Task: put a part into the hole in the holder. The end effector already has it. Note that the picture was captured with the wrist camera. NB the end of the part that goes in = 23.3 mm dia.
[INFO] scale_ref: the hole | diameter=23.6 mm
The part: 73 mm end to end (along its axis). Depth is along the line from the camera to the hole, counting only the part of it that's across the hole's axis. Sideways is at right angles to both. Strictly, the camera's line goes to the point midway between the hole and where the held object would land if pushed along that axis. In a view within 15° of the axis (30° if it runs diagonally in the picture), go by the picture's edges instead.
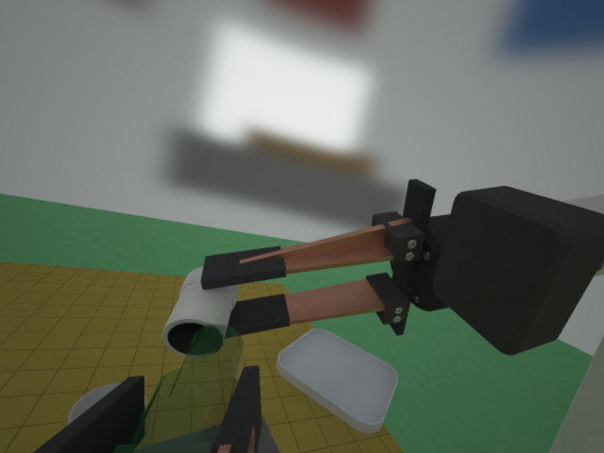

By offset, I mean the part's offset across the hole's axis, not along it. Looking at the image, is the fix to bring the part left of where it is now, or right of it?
The fix is to bring it left.

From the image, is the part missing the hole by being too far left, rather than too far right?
No

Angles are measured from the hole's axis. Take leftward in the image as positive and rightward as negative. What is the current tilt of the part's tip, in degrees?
-3°
